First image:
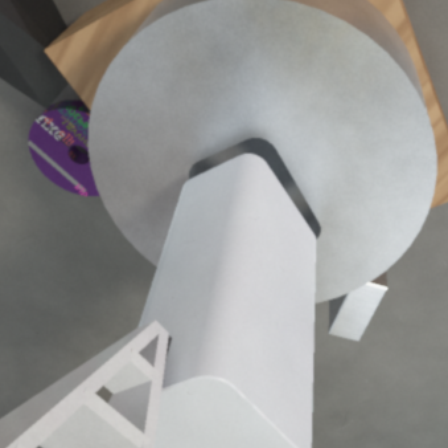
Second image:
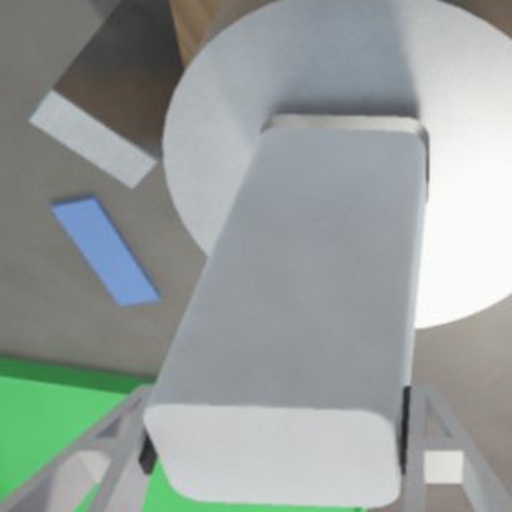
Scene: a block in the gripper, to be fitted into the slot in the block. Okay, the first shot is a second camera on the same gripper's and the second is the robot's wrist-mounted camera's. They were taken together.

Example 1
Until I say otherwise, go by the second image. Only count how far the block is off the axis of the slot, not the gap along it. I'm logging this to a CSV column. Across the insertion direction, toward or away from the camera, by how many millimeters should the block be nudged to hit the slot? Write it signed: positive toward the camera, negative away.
-1

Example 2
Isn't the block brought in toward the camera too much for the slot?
Yes

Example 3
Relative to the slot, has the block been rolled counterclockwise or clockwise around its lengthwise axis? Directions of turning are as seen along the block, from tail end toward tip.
counterclockwise

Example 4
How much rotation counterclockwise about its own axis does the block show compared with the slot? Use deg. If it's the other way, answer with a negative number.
1.7

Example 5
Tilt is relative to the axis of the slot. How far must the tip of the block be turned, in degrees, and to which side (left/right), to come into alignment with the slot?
2.3 degrees, left

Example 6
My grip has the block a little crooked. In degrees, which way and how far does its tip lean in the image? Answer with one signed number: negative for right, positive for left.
-2.3°
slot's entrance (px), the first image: x=257, y=204
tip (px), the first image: x=251, y=217
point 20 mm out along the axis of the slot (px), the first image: x=250, y=238
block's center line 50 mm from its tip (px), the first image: x=235, y=325
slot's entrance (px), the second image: x=347, y=167
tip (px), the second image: x=344, y=178
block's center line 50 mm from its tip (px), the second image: x=312, y=311
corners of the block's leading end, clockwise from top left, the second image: x=253, y=126, x=425, y=130, x=427, y=225, x=272, y=221
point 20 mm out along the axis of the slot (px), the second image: x=339, y=212
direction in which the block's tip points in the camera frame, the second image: [0.04, -0.66, 0.75]
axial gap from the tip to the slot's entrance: 7 mm
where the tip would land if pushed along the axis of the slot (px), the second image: x=347, y=163
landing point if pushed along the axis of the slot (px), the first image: x=254, y=206
